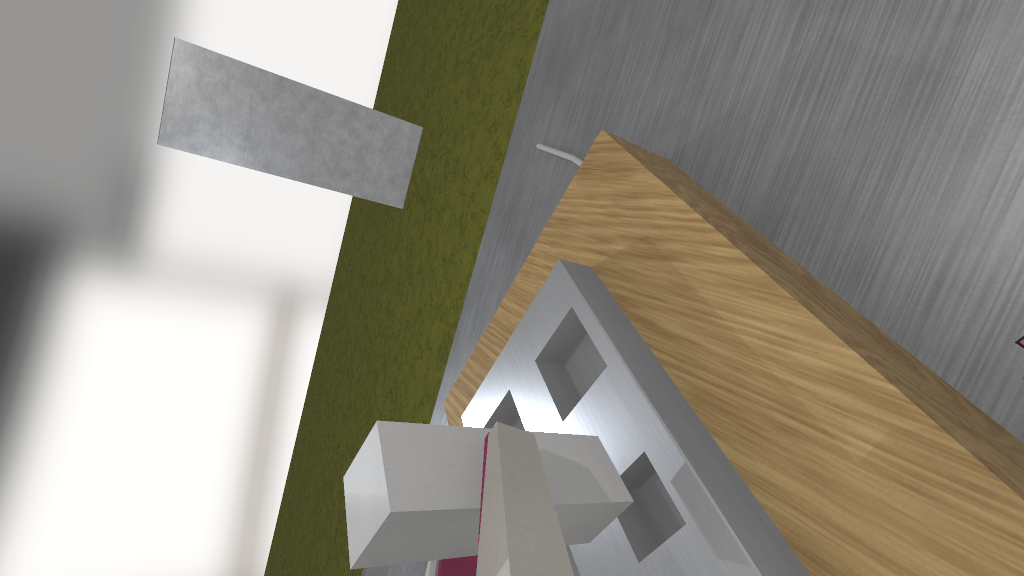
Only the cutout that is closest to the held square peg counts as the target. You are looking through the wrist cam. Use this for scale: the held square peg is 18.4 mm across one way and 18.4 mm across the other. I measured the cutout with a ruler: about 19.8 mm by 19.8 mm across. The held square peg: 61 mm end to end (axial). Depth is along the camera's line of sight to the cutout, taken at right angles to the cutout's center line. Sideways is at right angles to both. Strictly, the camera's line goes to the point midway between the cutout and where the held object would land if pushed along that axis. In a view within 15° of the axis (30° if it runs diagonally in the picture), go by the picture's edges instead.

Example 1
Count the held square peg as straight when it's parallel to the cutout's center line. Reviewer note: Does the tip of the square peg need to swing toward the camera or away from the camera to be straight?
The tip needs to swing 5° toward the camera.

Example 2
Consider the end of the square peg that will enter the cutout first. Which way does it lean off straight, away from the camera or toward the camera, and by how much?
Away from the camera, 5°

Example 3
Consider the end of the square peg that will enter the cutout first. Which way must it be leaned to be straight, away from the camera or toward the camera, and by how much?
Toward the camera, 5°

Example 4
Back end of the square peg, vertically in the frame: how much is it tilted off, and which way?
2°, up

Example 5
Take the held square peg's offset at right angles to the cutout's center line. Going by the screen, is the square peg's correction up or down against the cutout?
The correction is down on the screen.

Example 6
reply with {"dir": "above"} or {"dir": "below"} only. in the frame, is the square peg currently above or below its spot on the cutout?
{"dir": "above"}

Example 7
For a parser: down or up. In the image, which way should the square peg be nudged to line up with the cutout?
down

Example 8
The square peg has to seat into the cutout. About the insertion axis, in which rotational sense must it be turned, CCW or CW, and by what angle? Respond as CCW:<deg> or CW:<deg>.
CW:2

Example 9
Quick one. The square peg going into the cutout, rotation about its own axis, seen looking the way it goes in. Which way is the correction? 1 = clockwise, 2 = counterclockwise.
1

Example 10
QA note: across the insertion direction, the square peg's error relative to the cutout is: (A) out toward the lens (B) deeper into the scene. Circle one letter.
B

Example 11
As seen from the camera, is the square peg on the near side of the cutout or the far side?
far

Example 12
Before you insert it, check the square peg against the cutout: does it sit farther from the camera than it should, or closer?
Farther
